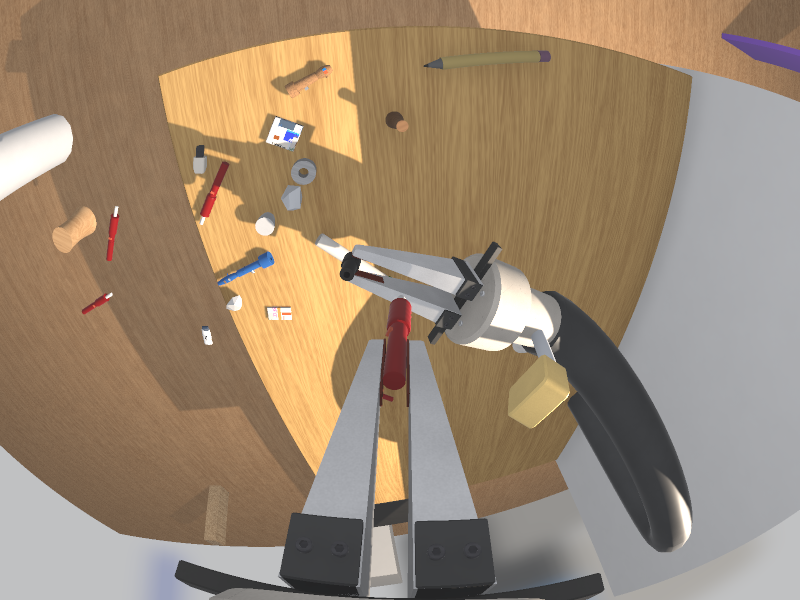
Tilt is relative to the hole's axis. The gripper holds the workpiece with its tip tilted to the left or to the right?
The tip is tilted to the right.
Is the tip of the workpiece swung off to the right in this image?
Yes.
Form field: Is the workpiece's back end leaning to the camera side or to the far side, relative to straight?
The back end leans 8° to the camera side.
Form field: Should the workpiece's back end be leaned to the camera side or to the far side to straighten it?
The back end should be leaned 8° to the far side.
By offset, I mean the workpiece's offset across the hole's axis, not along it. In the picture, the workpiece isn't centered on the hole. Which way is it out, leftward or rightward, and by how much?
Rightward, 36.9 mm
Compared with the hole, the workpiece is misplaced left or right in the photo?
Right
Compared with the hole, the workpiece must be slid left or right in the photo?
Left
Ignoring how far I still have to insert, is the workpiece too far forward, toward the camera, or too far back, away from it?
It's too far forward.
